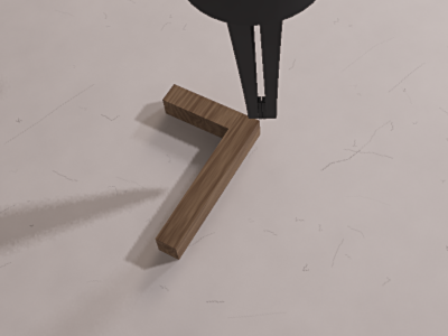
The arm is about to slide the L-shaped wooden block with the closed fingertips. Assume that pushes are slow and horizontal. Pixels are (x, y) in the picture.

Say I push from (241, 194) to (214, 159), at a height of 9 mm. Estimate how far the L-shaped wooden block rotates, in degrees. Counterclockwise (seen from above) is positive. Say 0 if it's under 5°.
0
